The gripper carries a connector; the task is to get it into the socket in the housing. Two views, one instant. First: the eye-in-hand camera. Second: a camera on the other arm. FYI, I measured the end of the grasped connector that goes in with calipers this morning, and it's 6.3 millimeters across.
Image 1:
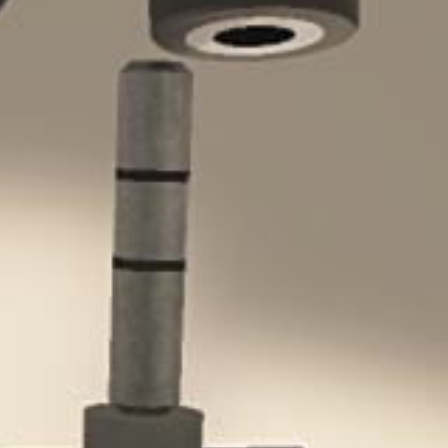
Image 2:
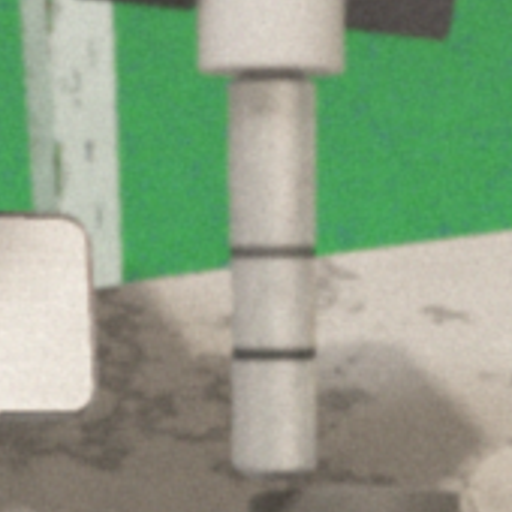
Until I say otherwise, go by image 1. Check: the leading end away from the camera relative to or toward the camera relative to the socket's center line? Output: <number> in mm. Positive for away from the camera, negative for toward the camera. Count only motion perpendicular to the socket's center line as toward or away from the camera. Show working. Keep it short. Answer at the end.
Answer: Image 1: leading end at [156, 61], socket at [254, 36]
Image 2: leading end at [275, 476], socket at [354, 492]
Let g be the gap along the axis, d the offset away from image 1's camera, and s the offset to the right in image 1
s ≈ -8.2 mm
In image 1 it looks 1.7 mm out along the axis: 0.97 g + 0.26 d + 0.01 s = 1.7
In image 2 it looks -6.1 mm across the axis (right is positive): 0.45 d + 0.89 s = -6.1
Solving: g = 1.1 mm, d = 2.7 mm
So: 2.7
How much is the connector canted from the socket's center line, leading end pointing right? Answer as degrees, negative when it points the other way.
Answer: 4
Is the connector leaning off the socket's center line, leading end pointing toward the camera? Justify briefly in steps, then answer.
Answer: If it were straight, the connector would be seen about 76° from end-on
It's seen about 87° from end-on
Its tail end leans 87 - 76 = 11° away from the camera, so its leading end points toward the camera
So: Yes
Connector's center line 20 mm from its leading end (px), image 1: [147, 297]
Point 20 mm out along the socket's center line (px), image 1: [260, 277]
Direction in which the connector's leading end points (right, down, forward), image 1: [0.03, -0.98, -0.17]
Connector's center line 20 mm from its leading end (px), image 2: [272, 210]
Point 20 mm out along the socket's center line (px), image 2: [347, 245]
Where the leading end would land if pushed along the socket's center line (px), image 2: [275, 490]
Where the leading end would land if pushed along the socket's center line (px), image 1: [156, 48]
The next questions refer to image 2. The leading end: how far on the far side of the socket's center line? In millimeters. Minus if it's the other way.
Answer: -6.0
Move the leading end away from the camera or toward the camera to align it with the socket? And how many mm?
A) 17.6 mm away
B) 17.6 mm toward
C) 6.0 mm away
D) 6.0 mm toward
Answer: C
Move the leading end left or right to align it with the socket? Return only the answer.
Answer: Right
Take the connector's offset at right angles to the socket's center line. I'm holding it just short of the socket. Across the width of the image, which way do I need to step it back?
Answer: To the right.
